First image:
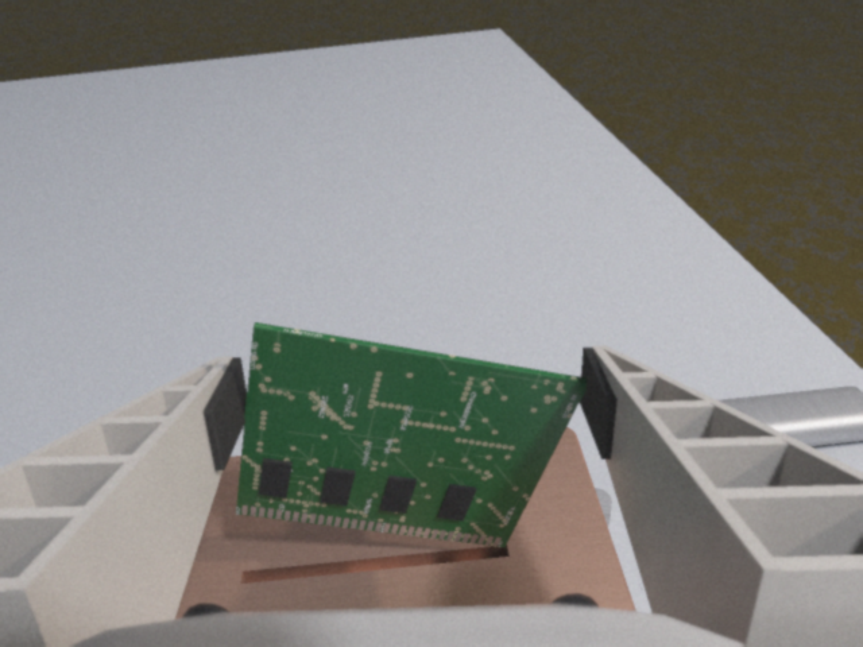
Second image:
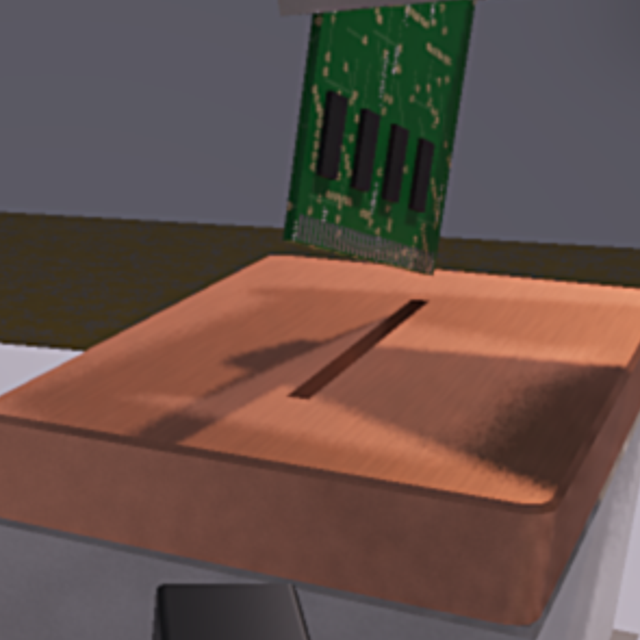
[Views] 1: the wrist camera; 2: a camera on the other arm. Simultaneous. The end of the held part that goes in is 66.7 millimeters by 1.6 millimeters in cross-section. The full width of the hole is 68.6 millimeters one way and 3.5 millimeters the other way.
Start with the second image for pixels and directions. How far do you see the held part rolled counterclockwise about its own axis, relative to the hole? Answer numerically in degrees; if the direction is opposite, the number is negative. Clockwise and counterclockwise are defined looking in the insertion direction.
-5
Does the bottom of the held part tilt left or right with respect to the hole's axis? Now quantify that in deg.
3 degrees left
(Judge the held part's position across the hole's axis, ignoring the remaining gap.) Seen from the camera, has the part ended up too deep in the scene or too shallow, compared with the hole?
Too deep
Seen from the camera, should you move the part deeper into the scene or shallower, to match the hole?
Shallower
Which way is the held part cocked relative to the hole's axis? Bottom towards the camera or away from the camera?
towards
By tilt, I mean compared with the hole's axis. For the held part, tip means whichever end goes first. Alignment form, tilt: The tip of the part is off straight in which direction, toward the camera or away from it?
The tip is off straight by 15° toward the camera.
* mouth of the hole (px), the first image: (376, 563)
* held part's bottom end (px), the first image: (374, 529)
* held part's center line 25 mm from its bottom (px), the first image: (394, 463)
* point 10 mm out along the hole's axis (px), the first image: (373, 542)
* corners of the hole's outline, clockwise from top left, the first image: (242, 571), (507, 544), (509, 556), (240, 584)
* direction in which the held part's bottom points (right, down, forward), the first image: [-0.23, 0.77, 0.59]
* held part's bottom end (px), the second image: (367, 260)
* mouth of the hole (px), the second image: (366, 342)
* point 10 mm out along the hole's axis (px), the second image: (372, 283)
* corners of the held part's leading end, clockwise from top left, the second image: (285, 241), (296, 242), (431, 275), (423, 275)
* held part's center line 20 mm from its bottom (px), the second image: (385, 135)
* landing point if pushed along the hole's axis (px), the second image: (360, 340)
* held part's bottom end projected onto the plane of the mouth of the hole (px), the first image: (378, 558)
